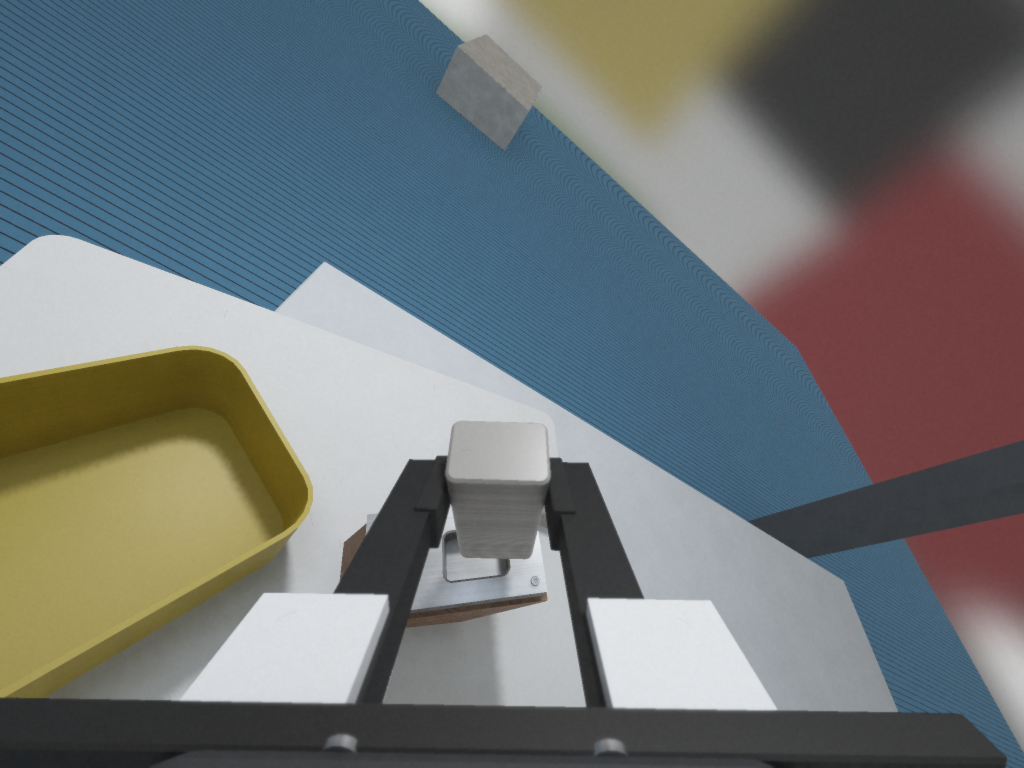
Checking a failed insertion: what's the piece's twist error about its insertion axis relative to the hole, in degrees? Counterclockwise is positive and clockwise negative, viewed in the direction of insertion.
-8°
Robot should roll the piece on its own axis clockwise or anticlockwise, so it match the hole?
anticlockwise
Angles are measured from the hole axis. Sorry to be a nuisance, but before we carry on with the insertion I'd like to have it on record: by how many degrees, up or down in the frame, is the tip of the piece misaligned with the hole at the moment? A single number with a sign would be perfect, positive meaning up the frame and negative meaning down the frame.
-7°
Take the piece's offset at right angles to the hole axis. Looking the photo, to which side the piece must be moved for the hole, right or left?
Left
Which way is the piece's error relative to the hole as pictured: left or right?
Right
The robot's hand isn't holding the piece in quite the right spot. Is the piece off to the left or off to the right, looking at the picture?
It's off to the right.
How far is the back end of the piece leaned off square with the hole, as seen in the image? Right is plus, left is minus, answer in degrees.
-2°
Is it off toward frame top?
Yes
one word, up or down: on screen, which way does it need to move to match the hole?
down
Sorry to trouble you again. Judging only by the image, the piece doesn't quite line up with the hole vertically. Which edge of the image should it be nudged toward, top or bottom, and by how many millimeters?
Bottom, 1.9 mm
